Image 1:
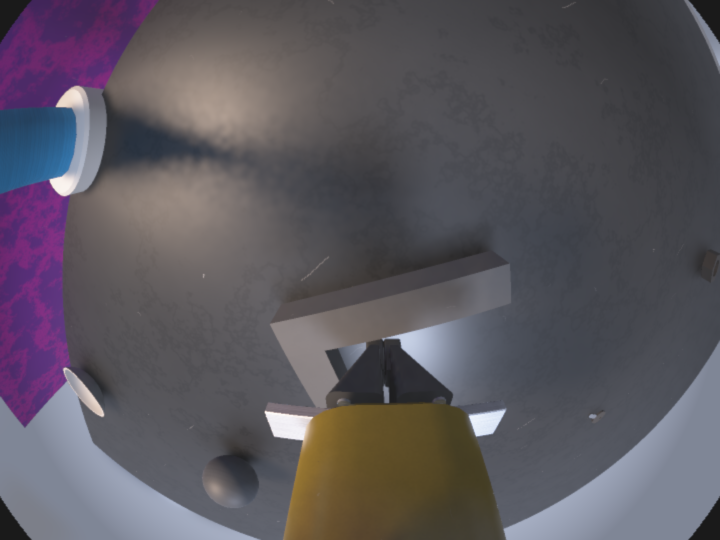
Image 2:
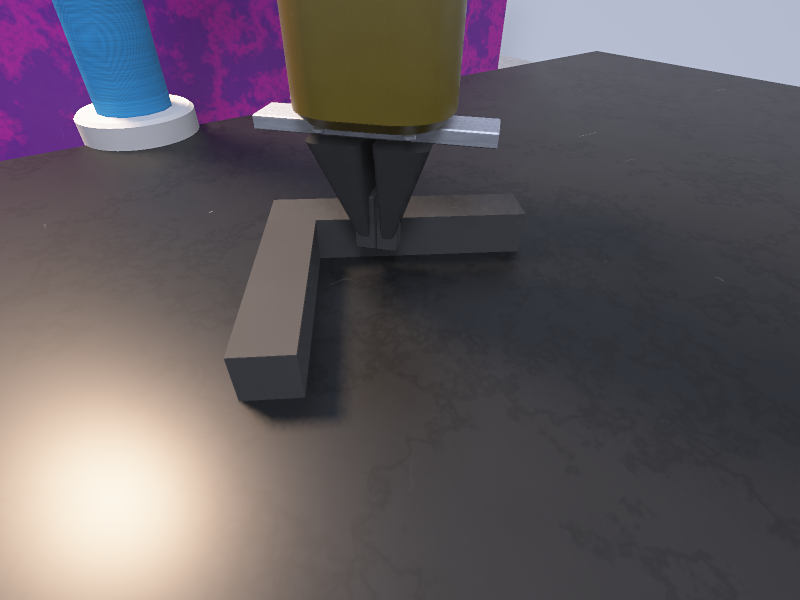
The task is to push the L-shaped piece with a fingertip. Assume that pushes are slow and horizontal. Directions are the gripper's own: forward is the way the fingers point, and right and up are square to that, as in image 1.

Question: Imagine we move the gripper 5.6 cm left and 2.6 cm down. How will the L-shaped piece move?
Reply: It slides along with almost no turn.

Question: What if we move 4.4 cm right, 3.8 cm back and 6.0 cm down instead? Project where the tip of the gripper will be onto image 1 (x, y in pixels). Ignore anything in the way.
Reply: [450, 453]

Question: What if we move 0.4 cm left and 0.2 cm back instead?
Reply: [376, 348]
